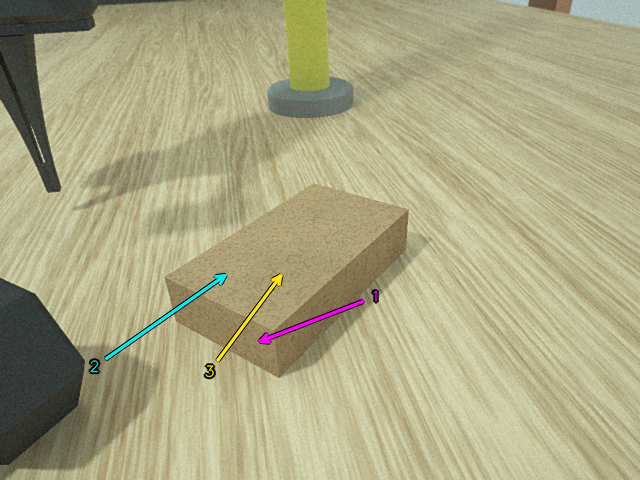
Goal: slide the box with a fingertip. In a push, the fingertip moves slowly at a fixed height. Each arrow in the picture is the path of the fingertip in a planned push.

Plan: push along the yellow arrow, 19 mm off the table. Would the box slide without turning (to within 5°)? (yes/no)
yes
